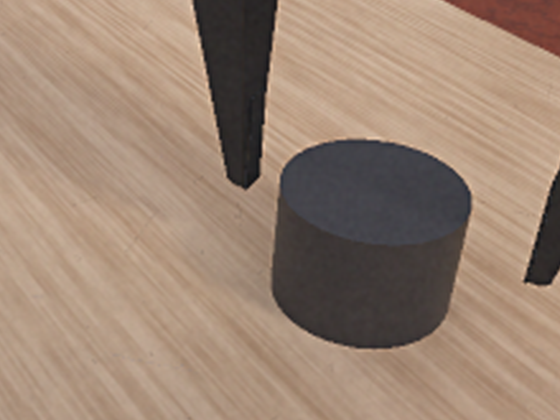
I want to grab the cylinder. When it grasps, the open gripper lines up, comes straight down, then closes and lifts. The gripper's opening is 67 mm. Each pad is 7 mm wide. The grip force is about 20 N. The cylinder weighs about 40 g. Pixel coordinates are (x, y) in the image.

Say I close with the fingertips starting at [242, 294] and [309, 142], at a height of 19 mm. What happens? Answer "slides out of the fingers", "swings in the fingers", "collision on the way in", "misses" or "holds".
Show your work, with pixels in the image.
Way in: clear.
The fingers overlap it by 11 mm from their tips.
They meet a corner or a slope.
That's too steep for friction to hold.
Answer: slides out of the fingers
